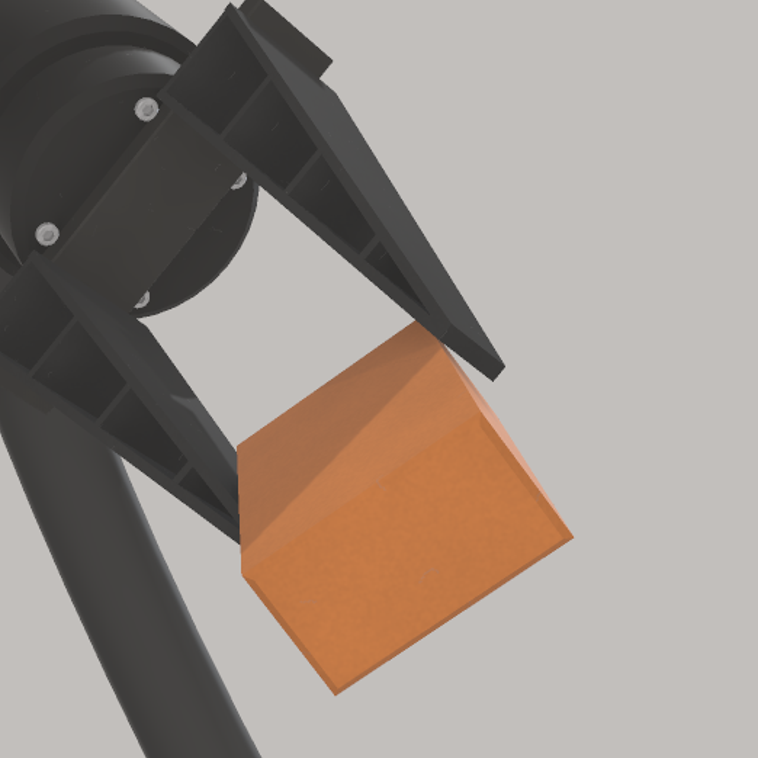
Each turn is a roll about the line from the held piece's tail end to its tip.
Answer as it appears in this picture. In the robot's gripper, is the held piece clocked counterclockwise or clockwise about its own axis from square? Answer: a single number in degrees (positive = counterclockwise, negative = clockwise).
-14

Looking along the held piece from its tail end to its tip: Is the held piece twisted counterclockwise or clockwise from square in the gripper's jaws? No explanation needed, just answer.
counterclockwise

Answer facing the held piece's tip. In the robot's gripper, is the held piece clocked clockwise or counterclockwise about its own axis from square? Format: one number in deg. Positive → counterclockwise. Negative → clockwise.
-14

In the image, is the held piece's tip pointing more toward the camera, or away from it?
toward
